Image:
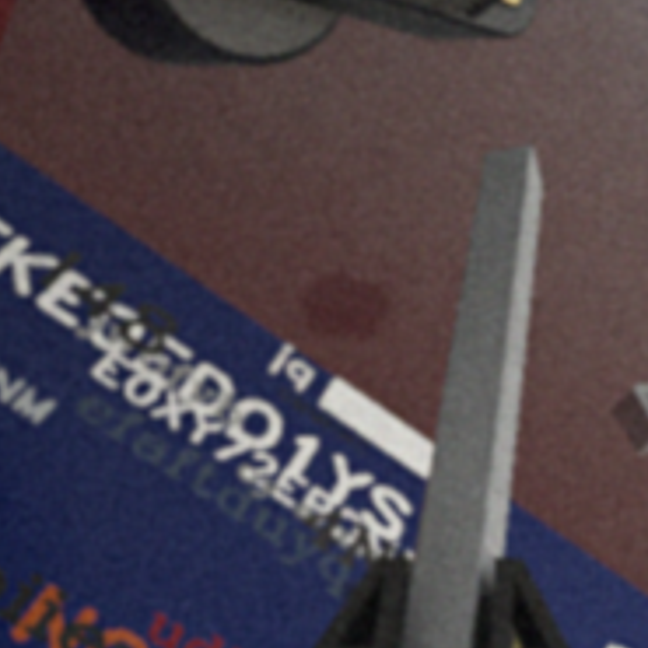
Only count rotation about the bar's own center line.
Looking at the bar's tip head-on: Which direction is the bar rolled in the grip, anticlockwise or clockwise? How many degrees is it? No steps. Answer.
13° clockwise
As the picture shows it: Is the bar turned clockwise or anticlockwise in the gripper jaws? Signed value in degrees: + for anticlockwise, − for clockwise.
13
